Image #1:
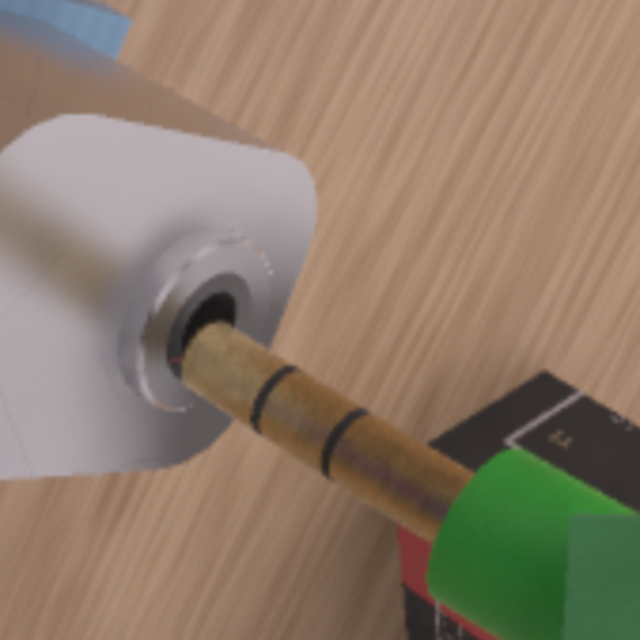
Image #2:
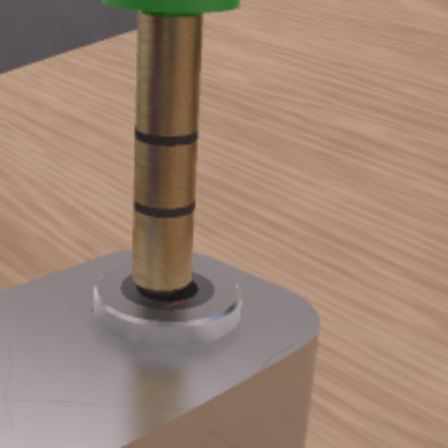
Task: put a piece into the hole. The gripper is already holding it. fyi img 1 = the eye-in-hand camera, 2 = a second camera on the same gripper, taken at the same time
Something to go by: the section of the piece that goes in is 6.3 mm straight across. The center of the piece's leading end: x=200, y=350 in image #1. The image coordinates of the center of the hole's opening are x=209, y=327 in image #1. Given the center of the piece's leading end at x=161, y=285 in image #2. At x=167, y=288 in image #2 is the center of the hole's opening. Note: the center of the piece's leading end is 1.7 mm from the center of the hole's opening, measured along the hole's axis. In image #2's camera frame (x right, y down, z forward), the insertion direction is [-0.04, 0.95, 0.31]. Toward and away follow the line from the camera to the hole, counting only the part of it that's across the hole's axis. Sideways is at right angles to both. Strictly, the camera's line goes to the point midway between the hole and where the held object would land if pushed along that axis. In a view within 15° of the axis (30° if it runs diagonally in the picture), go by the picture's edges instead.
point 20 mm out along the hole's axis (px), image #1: x=386, y=437
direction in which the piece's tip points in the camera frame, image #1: [-0.84, -0.37, 0.40]
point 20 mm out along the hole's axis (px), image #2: x=173, y=112
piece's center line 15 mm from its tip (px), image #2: x=165, y=151
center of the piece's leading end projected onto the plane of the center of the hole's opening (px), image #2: x=161, y=299
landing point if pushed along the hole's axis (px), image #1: x=186, y=341
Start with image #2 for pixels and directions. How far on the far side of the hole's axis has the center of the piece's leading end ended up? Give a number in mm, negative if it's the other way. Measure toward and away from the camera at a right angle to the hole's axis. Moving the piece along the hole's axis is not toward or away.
-2.7
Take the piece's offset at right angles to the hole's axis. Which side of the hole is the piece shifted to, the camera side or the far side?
The camera side, 2.7 mm.
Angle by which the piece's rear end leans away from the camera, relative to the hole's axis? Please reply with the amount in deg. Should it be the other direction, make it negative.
0
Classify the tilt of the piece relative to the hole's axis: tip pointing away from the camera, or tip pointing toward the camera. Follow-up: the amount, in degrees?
0 deg
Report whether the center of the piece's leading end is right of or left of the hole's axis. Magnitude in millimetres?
0.7 mm left
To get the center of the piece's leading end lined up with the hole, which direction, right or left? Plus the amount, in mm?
0.7 mm right
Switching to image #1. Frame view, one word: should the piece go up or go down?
up
